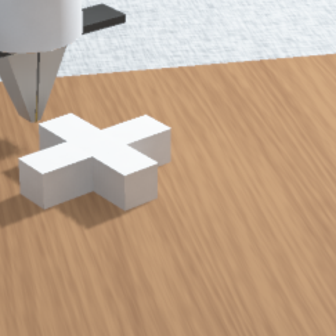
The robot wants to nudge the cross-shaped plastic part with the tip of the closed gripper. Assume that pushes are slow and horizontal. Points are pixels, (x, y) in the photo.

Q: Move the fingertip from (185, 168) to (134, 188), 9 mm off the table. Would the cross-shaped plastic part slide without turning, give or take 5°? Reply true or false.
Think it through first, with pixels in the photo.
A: In the photo, it goes mostly left.
The center of mass is at (97, 160).
The push's line passes below the center of mass.
Pushing left, below the center of mass, turns it clockwise.
Answer: false
